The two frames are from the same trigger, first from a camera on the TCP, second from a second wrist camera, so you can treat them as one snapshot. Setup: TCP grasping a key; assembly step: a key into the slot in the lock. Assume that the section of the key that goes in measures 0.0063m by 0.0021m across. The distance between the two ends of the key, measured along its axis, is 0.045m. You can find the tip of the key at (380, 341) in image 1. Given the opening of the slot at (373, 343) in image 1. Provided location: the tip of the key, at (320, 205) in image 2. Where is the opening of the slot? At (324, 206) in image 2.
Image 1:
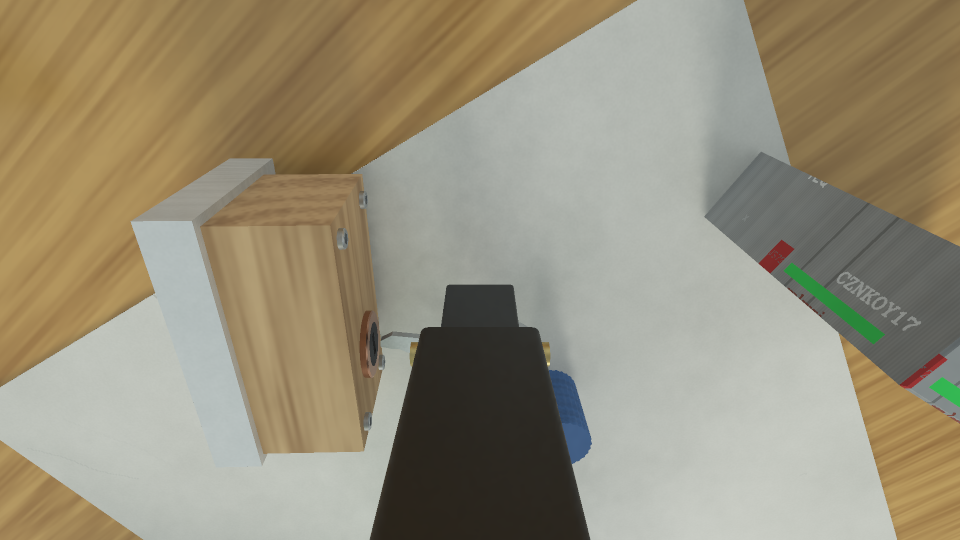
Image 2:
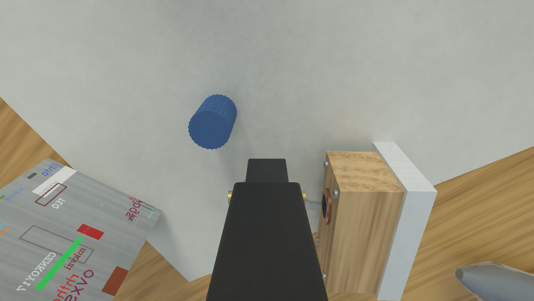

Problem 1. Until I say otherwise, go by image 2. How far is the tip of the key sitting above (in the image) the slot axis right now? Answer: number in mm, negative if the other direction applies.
0.5
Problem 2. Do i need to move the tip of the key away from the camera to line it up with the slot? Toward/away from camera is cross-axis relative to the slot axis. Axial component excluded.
no
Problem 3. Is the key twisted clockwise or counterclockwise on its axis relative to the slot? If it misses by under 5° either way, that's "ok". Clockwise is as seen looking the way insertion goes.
ok
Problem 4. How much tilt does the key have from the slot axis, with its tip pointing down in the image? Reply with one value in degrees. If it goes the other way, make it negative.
6
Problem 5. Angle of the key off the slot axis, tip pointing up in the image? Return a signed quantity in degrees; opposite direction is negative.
-6
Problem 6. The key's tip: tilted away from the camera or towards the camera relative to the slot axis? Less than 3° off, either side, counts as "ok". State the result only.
away
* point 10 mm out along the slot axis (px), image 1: (409, 343)
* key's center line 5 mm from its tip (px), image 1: (398, 343)
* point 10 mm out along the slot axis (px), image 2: (304, 205)
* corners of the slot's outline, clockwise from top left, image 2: (324, 199), (325, 202), (324, 213), (323, 209)
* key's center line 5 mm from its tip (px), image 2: (310, 203)
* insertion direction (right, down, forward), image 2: [1.00, 0.01, -0.02]
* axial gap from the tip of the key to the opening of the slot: 1.8 mm
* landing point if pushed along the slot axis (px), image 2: (323, 205)
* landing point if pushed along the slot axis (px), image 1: (374, 341)
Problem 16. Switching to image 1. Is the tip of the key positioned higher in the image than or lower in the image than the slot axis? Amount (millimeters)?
higher, 0.6 mm
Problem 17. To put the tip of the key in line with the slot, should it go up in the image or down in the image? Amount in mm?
down, 0.6 mm
